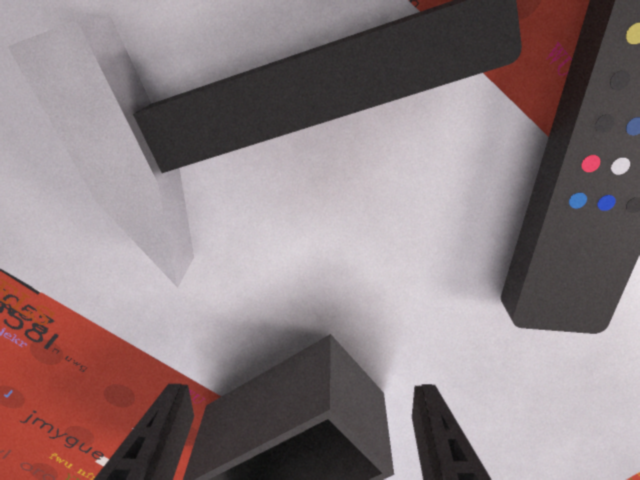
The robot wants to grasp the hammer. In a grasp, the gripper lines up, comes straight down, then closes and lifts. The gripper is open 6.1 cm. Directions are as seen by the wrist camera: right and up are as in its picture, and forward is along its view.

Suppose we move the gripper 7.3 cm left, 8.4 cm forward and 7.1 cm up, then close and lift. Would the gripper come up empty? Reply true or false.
false
